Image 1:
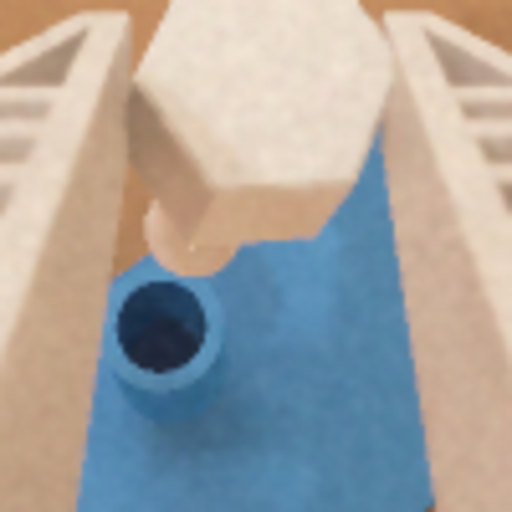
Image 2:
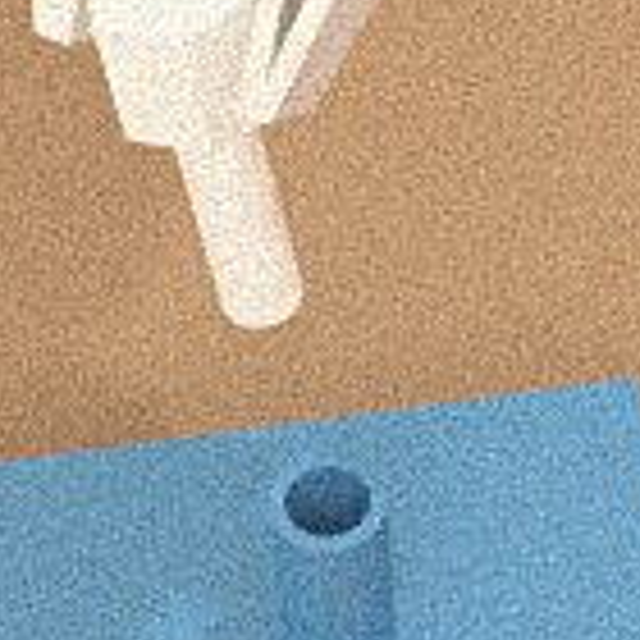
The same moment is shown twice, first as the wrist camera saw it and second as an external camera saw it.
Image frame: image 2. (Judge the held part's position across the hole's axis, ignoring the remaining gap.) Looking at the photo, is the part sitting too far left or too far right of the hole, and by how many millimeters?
Too far left, 6 mm
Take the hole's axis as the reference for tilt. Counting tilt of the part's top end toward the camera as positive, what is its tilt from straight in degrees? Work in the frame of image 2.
-4°
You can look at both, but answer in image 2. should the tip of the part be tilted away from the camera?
yes
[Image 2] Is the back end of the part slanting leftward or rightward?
It slants leftward.
